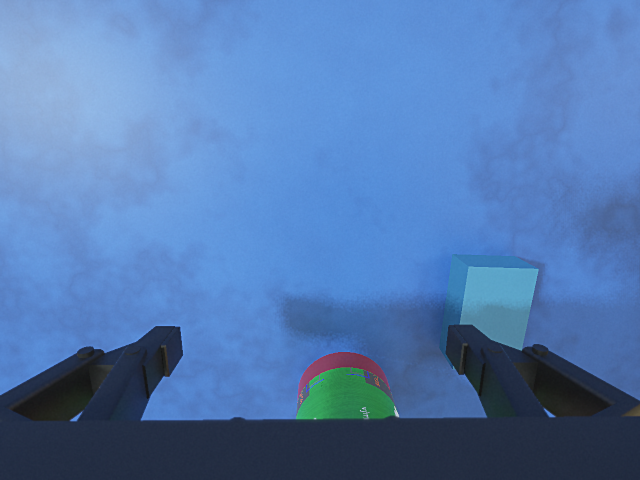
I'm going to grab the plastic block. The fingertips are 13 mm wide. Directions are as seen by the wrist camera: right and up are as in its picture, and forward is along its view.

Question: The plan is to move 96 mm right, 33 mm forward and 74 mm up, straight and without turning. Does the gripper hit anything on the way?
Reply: No.

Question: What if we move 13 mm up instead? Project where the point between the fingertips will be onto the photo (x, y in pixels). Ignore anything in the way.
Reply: (315, 306)

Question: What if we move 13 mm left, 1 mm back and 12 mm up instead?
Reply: (281, 310)

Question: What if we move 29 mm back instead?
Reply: (313, 366)

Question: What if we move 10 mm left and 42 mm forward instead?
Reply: (297, 316)

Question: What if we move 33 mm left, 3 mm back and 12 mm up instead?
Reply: (230, 310)

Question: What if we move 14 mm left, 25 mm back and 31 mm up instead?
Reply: (271, 266)
